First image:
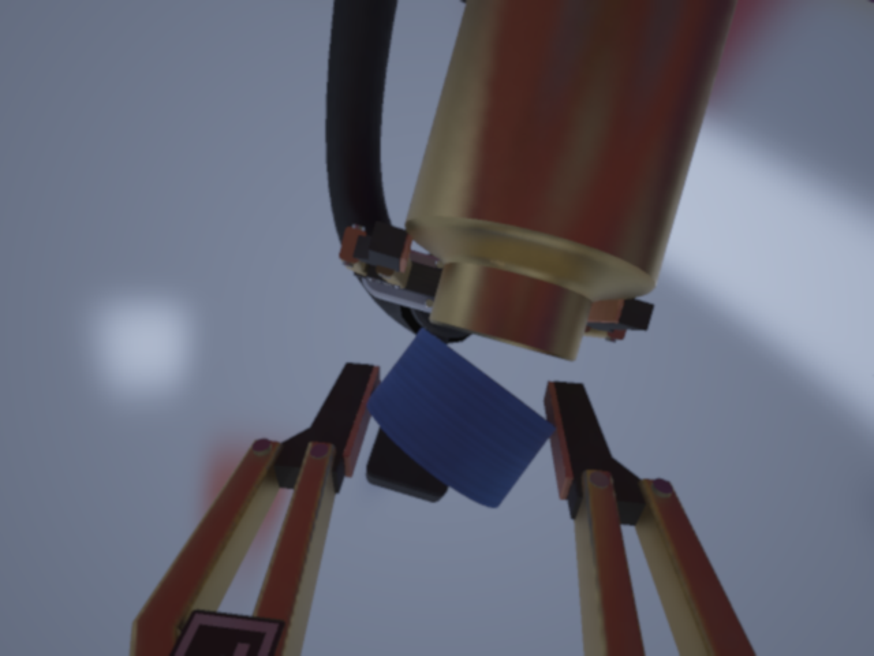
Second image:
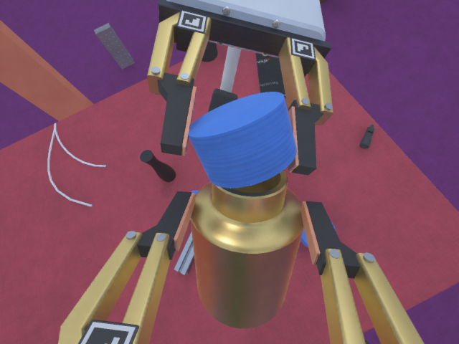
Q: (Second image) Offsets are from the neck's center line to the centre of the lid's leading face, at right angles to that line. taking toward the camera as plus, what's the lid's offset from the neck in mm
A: +3.4 mm

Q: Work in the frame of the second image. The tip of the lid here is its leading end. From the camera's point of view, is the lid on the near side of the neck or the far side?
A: The near side.

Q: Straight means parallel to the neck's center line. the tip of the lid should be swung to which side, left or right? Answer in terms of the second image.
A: left
